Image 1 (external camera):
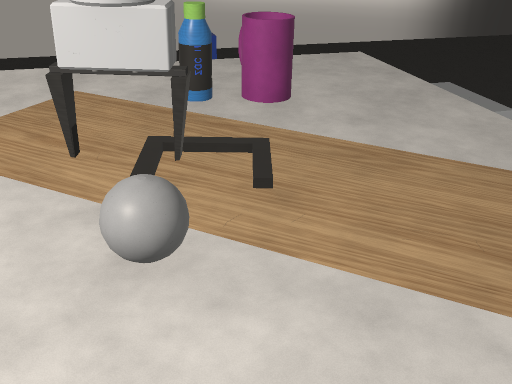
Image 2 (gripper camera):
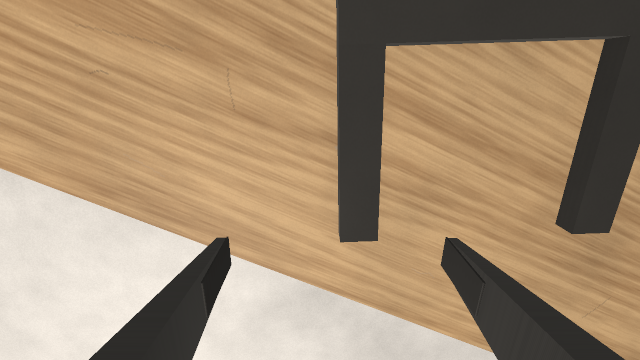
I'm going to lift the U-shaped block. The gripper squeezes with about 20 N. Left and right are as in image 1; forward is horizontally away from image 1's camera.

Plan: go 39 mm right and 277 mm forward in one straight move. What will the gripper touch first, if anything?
The bottle
